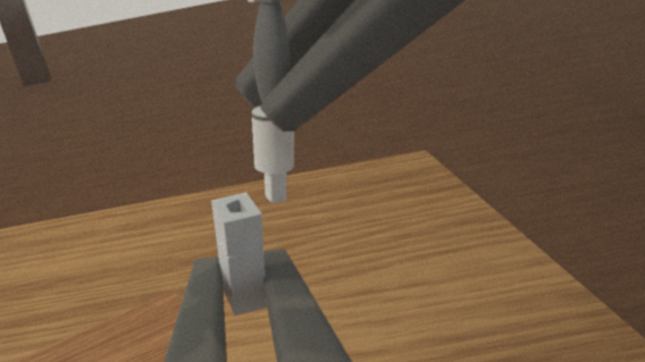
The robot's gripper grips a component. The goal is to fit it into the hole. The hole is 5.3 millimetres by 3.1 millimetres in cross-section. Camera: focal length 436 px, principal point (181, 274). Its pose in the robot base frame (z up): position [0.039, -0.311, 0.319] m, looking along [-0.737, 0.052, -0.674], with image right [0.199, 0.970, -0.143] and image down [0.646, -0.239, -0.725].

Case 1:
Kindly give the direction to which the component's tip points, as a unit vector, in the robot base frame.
[0.15, -0.03, -0.99]
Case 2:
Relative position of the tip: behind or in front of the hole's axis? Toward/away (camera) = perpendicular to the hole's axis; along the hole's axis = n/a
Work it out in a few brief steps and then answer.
Tip at (275, 198), hole at (235, 206)
Gap along the axis ≈ 0.3 mm
Pushed straight in, it lands at (275, 199)
Its miss has a component of 3.6 px away from the viewer
Scale that way ≈ 2.51 px/mm
Offset = 3.6 / 2.51 = 1.4 mm
Answer: behind
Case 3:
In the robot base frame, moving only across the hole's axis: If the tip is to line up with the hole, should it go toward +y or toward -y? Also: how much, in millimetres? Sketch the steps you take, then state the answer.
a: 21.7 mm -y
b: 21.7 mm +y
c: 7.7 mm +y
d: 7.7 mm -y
Move to the right ≈ -7.6 mm, along [0.28, 0.96, 0.02]
Move away from the viewer ≈ -1.4 mm, along [-0.95, 0.29, -0.10]
y: -7.6 × 0.96 + -1.4 × 0.29 = -7.7 mm
Answer: d
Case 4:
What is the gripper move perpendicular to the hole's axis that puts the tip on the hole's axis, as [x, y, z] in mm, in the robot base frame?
[-0.8, -7.7, 0.0]
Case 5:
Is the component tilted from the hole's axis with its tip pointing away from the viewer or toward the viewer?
toward
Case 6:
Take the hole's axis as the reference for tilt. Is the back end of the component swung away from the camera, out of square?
Yes
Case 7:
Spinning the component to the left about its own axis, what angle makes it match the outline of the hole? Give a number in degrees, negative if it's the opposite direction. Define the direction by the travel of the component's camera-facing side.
1
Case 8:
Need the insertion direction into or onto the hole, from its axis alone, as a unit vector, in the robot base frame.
[0.10, 0.00, -0.99]
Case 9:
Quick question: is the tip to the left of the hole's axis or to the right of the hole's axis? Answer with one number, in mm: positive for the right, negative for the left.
7.6
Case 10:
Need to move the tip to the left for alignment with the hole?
yes
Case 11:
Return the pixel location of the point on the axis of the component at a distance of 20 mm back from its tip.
(272, 88)
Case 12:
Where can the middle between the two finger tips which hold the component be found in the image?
(257, 108)
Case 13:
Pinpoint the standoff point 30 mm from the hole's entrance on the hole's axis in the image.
(218, 33)
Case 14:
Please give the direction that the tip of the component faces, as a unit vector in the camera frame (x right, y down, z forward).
[0.14, 0.82, 0.55]
